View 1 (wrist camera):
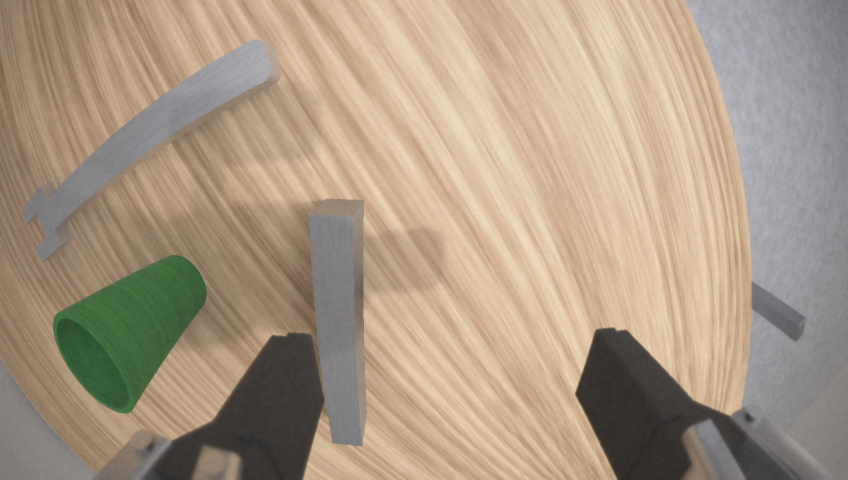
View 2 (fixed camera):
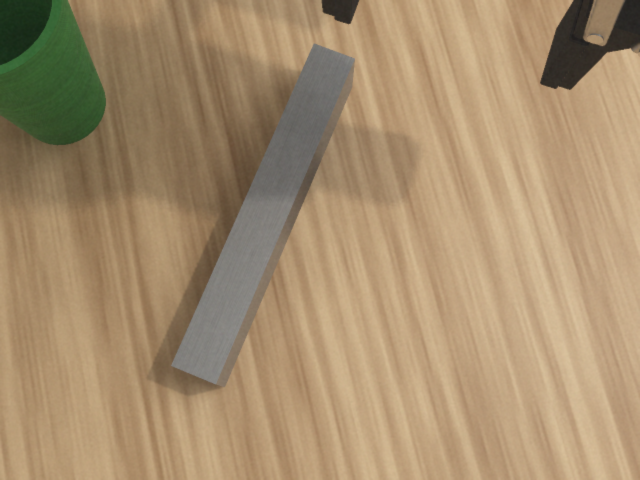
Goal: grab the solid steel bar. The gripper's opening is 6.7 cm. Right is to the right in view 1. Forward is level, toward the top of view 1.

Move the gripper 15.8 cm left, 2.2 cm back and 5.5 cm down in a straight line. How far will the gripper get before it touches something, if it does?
About 10.3 cm
